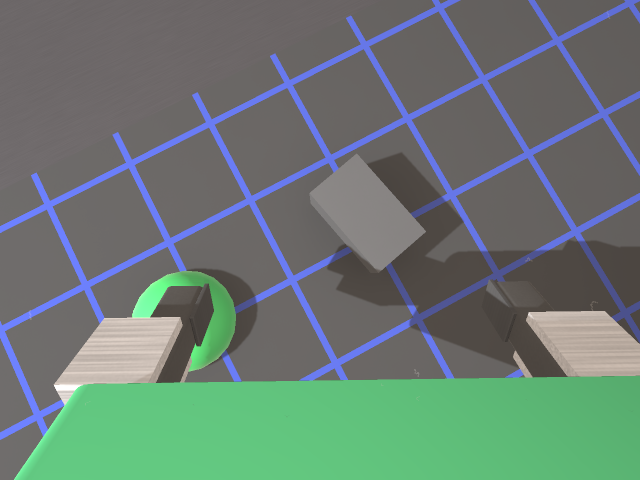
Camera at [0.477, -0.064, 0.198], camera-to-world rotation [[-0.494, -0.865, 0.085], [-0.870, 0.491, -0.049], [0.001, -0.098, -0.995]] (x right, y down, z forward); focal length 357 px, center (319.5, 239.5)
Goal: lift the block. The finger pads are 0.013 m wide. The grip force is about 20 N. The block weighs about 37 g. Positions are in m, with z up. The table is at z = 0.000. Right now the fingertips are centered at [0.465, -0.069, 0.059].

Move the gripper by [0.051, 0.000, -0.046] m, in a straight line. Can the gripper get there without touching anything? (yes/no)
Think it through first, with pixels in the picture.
Path of the gripper's tip: [348, 295] to [292, 204]
Height above the table: 0.059 m to 0.013 m
After 0.045 m, a finger hits the block at [417, 238].
Answer: no
